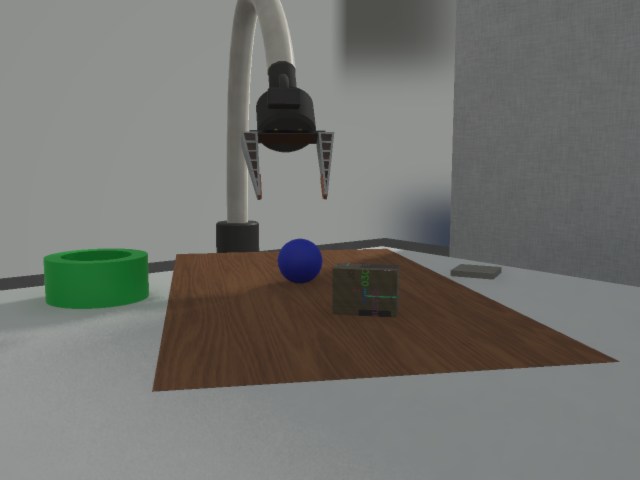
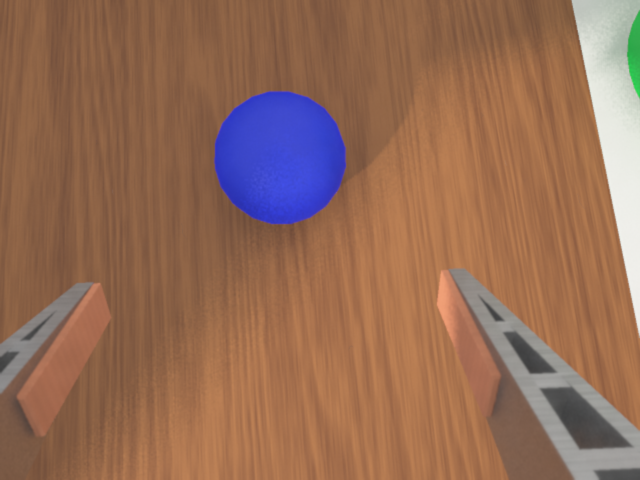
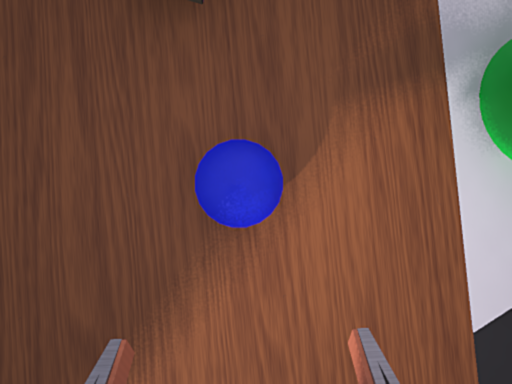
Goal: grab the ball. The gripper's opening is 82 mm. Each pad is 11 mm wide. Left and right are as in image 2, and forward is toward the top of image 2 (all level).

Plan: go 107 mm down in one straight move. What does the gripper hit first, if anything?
The table
